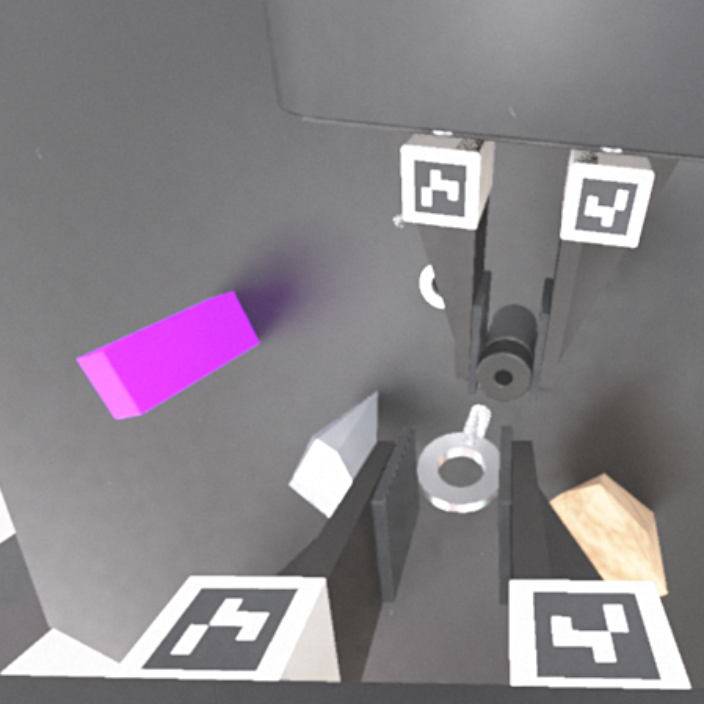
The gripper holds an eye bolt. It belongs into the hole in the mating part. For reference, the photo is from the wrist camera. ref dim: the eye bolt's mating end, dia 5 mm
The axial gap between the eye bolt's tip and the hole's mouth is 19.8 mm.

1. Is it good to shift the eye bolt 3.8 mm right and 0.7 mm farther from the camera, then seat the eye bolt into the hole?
Not yet. Tilt the eye bolt's tail end 4 deg right and 16 deg closer to the camera, pivoting on its tip. Then make that move, and guide it straight in.

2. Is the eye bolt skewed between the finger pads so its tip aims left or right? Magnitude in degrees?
12 deg right
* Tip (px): [481, 411]
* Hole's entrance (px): [503, 378]
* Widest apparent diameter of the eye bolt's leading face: 19 px
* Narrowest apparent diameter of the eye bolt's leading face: 12 px
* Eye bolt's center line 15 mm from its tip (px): [465, 459]
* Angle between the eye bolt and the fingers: 28 deg
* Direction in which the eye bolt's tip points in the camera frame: [0.25, -0.69, 0.68]
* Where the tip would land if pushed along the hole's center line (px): [490, 373]
